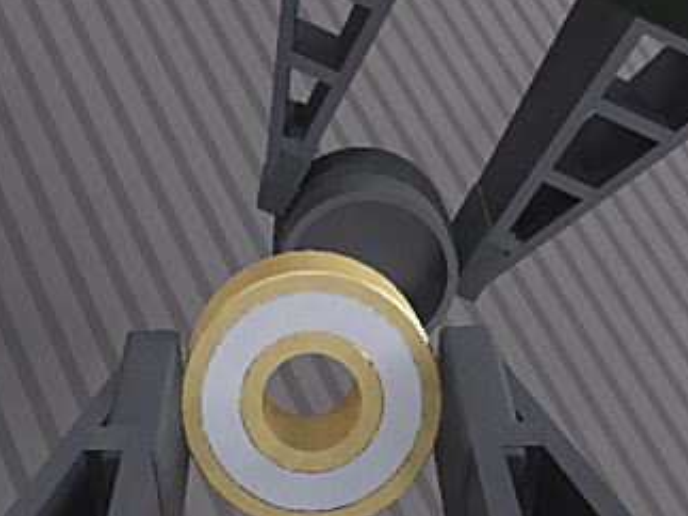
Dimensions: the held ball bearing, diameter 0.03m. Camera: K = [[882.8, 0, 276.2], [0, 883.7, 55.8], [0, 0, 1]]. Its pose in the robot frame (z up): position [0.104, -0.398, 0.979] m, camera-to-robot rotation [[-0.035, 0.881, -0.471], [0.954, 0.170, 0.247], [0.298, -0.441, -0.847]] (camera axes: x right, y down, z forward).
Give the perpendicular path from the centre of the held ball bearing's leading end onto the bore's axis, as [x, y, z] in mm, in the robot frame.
[11.2, 14.8, -5.1]

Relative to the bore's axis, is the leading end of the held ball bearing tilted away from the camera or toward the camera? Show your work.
Leading end at (307, 371)
10 mm back along its center line: (312, 405)
If it were straight, that would be at (308, 420)
The difference has a component of 13.1 px toward the camera
At about 8.05 px/mm, that's 13.1 / 8.05 = 1.6 mm
Its tail end leans asin(1.6 / 10) = 9° that way, so its leading end points away from the camera
=> away

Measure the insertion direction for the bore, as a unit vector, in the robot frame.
[-0.64, 0.23, -0.74]

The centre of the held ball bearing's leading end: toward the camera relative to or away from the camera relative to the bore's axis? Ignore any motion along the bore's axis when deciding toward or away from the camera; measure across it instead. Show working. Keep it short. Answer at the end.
Leading end at (307, 371), bore at (368, 276)
Gap along the axis ≈ 58.2 mm
Pushed straight in, it lands at (304, 201)
Its miss has a component of 80.1 px toward the camera
Scale that way ≈ 4.96 px/mm
Offset = 80.1 / 4.96 = 16.1 mm
=> toward

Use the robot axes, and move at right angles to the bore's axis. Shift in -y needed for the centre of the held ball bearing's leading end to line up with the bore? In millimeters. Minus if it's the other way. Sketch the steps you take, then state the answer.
Move right ≈ 10.5 mm, along [-0.11, 0.92, 0.38]
Move away from the camera ≈ 16.2 mm, along [0.76, 0.32, -0.56]
y: 10.5 × 0.92 + 16.2 × 0.32 = 14.8 mm
=> -14.8

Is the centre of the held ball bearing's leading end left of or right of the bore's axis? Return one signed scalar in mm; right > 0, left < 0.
-10.5

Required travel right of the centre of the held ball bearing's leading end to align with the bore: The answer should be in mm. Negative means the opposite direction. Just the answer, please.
10.5

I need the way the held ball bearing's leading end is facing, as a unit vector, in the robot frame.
[-0.50, 0.23, -0.84]
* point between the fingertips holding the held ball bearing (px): (310, 387)
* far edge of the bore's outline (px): (375, 348)
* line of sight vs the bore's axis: 26°
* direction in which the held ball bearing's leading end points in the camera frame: [-0.02, -0.03, 1.00]
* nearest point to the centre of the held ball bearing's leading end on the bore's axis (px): (403, 479)
